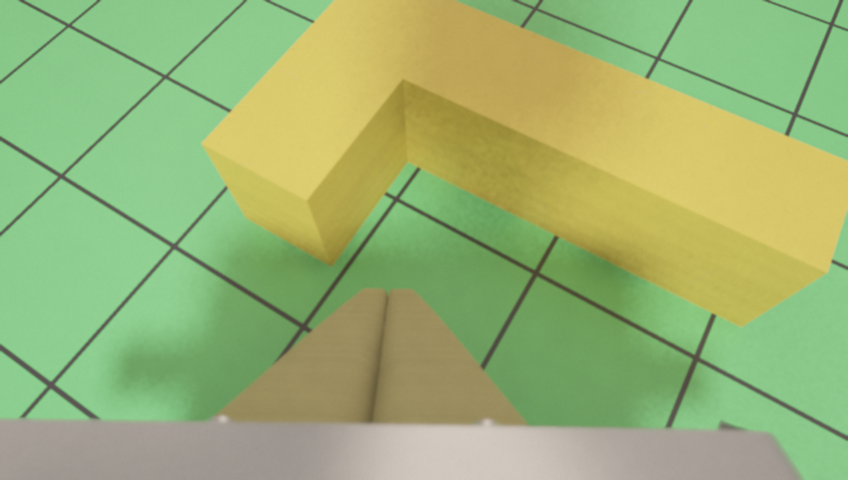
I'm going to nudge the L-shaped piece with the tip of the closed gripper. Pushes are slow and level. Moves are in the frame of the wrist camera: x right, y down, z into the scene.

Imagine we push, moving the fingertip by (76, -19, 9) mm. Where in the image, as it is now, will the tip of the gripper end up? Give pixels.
(696, 231)

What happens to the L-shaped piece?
It slides, and turns counterclockwise by about 10° (seen from above).
